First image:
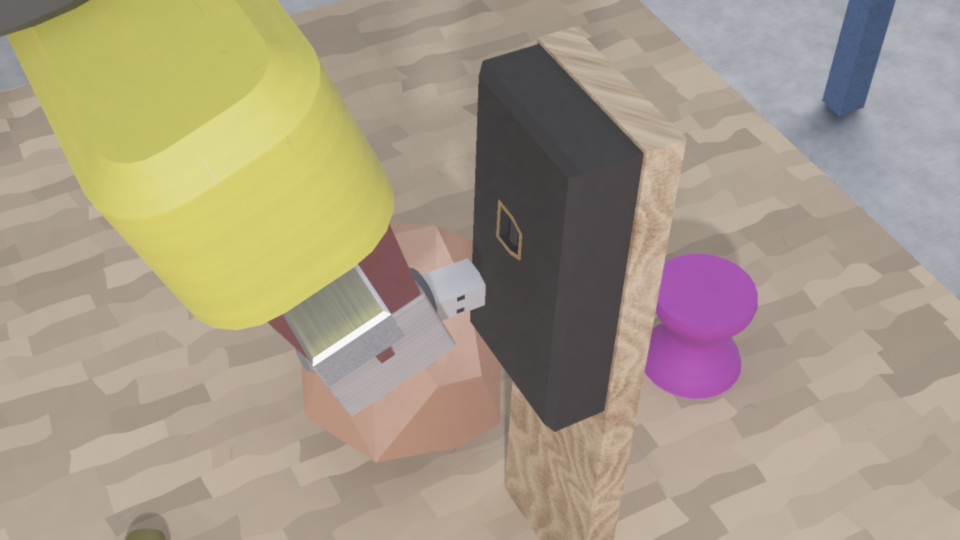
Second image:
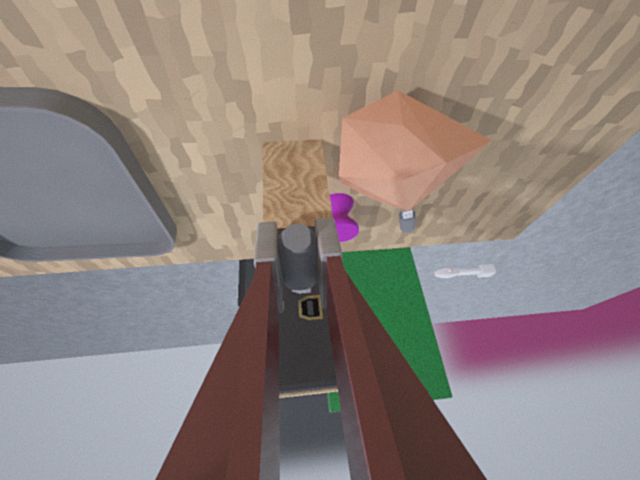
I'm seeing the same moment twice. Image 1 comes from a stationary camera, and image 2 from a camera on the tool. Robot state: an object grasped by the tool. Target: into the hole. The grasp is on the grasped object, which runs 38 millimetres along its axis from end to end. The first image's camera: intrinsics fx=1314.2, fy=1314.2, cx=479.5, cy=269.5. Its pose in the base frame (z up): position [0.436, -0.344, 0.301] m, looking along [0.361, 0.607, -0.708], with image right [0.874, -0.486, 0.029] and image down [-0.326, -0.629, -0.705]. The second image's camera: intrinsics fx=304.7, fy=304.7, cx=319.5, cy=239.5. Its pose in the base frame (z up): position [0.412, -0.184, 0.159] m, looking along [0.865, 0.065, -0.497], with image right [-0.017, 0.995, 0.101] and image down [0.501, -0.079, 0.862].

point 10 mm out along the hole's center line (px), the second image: (310, 299)
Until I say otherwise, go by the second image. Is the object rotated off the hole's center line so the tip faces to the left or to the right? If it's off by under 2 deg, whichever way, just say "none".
none
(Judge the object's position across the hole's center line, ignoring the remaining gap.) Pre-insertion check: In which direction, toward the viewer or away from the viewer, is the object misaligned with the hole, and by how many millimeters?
Away from the viewer, 7.3 mm
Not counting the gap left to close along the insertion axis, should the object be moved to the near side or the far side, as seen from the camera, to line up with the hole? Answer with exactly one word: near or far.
near
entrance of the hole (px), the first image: (509, 232)
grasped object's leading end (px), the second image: (300, 284)
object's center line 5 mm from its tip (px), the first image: (455, 291)
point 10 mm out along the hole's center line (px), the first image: (465, 248)
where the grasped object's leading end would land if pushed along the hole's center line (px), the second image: (301, 291)
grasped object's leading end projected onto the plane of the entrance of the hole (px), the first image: (515, 269)
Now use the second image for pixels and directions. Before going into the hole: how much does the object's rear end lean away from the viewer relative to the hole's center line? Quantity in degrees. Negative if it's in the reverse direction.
0.0
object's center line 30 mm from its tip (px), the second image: (298, 249)
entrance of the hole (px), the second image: (310, 307)
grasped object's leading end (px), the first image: (477, 283)
